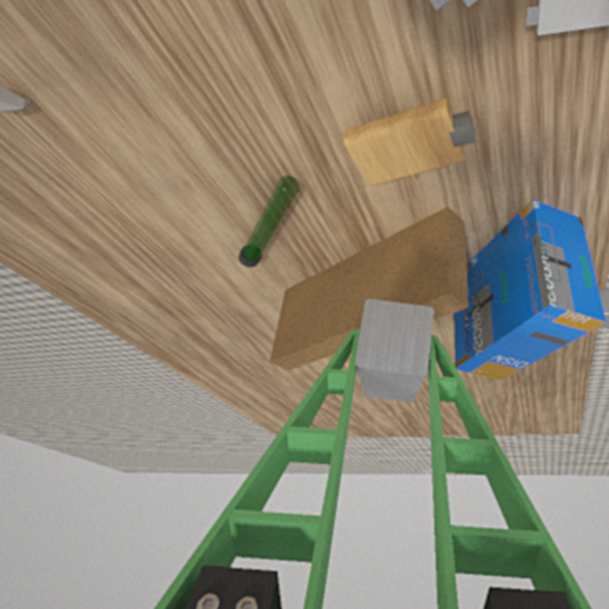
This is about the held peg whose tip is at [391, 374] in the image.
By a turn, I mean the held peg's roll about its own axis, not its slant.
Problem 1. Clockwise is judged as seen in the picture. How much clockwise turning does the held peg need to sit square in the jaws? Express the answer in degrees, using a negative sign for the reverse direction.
-4
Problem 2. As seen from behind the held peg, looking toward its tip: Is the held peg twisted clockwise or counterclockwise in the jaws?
Clockwise
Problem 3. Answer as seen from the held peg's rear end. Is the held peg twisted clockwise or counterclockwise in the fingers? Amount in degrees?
Clockwise, 4°
